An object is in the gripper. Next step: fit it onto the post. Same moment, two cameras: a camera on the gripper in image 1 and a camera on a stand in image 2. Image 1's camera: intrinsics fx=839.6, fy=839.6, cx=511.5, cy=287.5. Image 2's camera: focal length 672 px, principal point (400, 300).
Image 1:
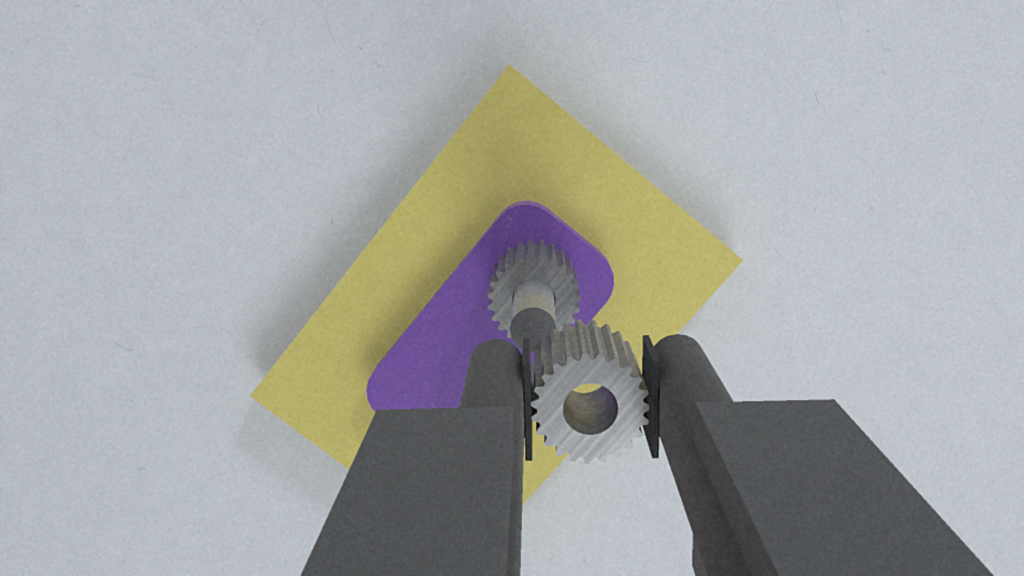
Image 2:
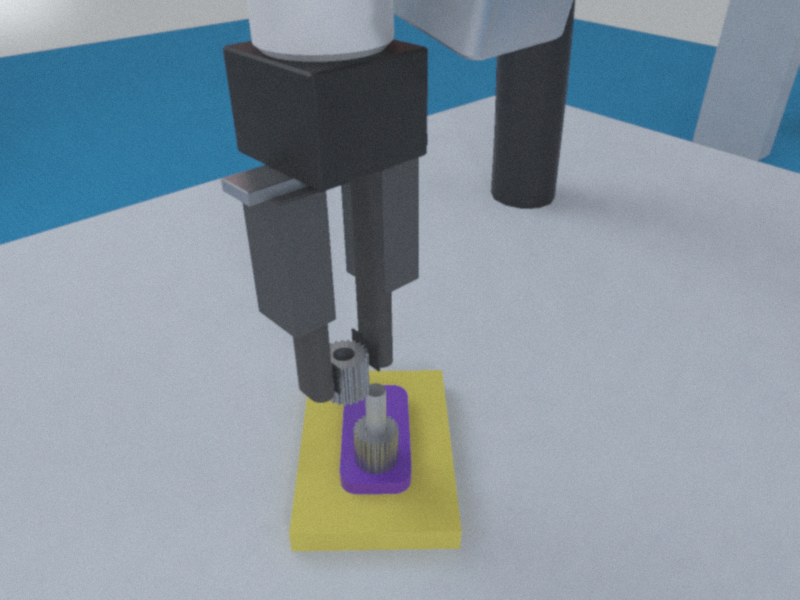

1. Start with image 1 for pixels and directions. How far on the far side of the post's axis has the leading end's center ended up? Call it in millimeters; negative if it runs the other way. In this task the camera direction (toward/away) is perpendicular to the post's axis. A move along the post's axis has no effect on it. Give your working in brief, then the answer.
Image 1: leading end at (584, 369), post at (533, 329)
Image 2: leading end at (346, 389), post at (375, 389)
Let g be the gap along the axis, d the offset away from image 1's camera, and s the offset to the right in image 1
s ≈ 11.2 mm
In image 1 it looks 9.2 mm out along the axis: 0.28 g + 0.96 d - 0.1 s = 9.2
In image 2 it looks 0.4 mm out along the axis: 0.75 g + 0.49 d - 0.45 s = 0.4
Solving: g = 0.3 mm, d = 10.7 mm
Answer: 10.7
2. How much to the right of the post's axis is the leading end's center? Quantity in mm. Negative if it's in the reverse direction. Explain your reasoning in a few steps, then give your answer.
Leading end at (584, 369), post at (533, 329)
Gap along the axis ≈ 0.4 mm
Pushed straight on, it lands at (583, 369)
Its miss has a component of 47.7 px right
Scale that way ≈ 4.25 px/mm
Offset = 47.7 / 4.25 = 11.2 mm
Answer: 11.2
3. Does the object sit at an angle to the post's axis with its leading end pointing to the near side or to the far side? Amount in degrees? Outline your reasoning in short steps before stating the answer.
If it were straight, the object would be seen about 19° from end-on
It's seen about 21° from end-on
Its back end leans 21 - 19 = 2° to the far side, so its leading end points to the near side
Answer: Near side, 2°
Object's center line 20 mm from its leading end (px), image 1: (589, 402)
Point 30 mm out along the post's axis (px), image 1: (532, 371)
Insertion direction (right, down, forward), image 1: [0.03, -0.23, 0.97]
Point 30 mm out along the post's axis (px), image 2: (374, 345)
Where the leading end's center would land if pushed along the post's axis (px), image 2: (346, 390)
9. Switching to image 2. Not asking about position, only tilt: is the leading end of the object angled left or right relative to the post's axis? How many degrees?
Right, 1°
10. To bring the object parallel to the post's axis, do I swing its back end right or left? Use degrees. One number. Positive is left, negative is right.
-1
